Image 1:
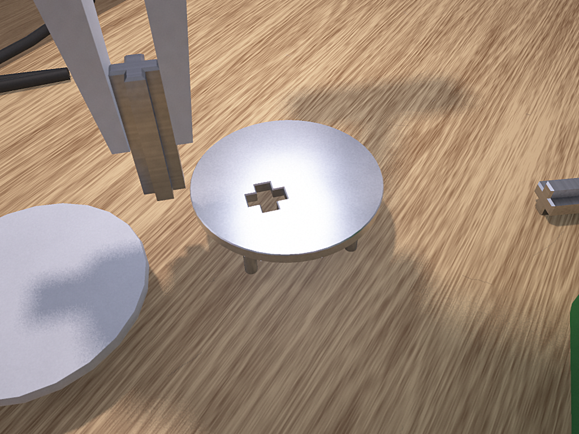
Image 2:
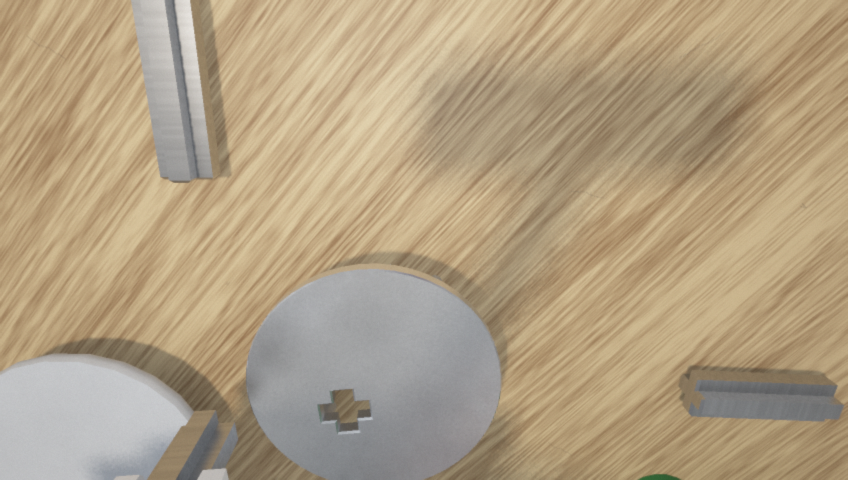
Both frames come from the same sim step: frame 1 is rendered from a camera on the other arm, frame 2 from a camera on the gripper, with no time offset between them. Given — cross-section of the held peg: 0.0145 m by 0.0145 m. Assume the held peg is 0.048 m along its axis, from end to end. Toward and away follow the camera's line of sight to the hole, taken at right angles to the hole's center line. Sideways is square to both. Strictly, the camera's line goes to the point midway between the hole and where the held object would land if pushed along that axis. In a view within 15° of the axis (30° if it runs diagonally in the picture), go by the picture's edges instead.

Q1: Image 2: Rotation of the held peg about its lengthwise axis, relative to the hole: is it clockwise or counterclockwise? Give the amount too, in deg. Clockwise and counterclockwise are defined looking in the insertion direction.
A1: Clockwise, 2 deg
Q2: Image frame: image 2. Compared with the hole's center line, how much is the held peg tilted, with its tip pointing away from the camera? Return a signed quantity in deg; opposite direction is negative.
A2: 2
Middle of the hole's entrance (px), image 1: (266, 196)
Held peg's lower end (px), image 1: (164, 187)
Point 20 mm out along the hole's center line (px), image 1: (263, 156)
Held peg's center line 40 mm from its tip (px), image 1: (140, 90)
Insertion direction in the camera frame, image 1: [0.02, 0.67, 0.74]
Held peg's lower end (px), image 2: (211, 430)
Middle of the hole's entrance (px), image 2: (345, 411)
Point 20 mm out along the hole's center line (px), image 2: (335, 461)
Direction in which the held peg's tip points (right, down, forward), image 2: [-0.04, -0.30, 0.95]
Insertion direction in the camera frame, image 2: [-0.02, -0.32, 0.95]
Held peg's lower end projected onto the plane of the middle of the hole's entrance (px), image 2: (223, 408)
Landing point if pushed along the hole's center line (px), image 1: (170, 206)
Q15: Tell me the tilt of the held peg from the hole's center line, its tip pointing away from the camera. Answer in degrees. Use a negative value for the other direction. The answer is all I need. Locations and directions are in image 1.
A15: -1
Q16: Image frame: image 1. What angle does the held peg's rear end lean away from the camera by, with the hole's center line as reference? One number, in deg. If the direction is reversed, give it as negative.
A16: 1
